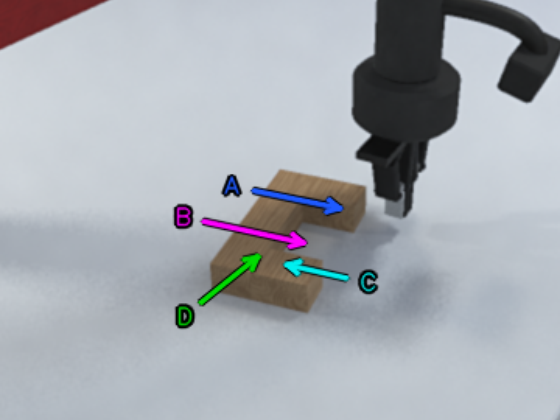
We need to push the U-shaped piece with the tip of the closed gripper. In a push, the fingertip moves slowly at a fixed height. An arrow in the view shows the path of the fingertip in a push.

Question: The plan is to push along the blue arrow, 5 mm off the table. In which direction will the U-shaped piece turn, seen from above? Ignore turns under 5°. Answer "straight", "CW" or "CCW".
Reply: CW
